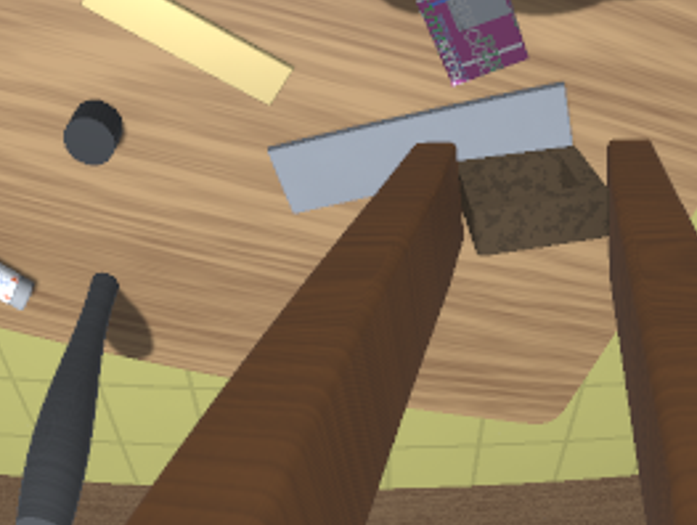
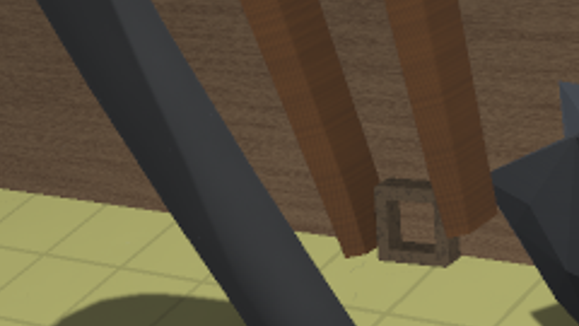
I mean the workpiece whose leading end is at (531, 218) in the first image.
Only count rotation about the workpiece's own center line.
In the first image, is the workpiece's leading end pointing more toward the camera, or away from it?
away
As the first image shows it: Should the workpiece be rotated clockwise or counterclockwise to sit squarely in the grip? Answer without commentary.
clockwise
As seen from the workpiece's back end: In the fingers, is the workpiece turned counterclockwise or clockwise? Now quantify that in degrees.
15.6° counterclockwise
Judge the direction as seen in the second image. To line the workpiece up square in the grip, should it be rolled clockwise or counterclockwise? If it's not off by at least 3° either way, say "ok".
counterclockwise
